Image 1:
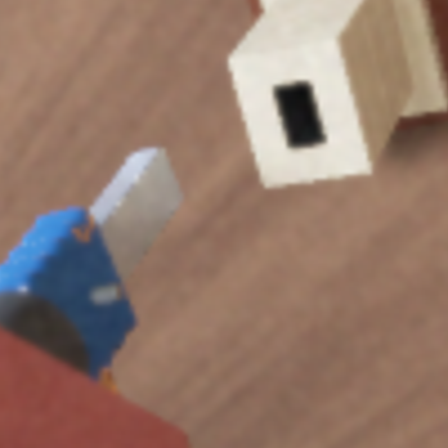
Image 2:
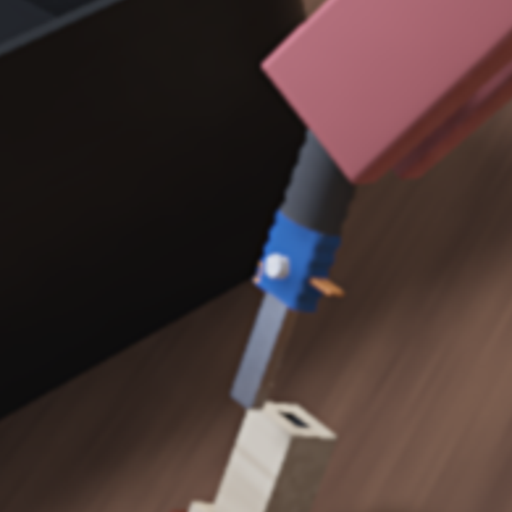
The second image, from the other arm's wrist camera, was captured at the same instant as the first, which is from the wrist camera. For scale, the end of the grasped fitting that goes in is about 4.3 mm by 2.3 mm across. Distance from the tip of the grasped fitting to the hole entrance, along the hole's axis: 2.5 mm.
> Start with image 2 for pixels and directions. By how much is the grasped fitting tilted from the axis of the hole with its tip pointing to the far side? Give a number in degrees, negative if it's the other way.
2

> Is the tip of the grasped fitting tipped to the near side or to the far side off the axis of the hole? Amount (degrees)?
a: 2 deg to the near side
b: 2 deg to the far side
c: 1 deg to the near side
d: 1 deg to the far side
b

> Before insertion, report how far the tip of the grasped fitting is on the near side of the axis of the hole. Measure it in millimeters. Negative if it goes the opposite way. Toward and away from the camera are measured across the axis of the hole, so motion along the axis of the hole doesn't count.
8

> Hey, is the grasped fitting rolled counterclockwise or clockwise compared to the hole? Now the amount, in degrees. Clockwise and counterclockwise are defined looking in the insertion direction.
Counterclockwise, 5 deg

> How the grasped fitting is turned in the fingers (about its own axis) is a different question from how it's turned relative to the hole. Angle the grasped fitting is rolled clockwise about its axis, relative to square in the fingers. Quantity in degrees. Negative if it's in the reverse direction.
24

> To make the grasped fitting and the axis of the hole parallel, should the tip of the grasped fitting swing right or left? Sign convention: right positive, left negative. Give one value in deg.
0

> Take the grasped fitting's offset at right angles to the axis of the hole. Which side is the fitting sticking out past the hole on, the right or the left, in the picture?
left

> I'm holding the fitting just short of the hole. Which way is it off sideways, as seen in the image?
Left.
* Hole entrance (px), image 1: (299, 115)
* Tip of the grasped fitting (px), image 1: (159, 175)
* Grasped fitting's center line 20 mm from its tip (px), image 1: (60, 309)
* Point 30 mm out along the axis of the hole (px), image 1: (175, 306)
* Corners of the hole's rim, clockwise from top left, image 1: (270, 85), (310, 78), (328, 144), (288, 151)
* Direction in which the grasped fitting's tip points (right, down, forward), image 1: [0.39, -0.42, 0.82]
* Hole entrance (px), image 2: (294, 419)
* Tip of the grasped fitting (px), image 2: (246, 403)
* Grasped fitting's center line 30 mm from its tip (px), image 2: (323, 189)
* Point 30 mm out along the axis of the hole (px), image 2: (371, 211)
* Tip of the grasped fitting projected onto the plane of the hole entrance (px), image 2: (240, 420)
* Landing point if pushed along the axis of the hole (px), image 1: (169, 162)
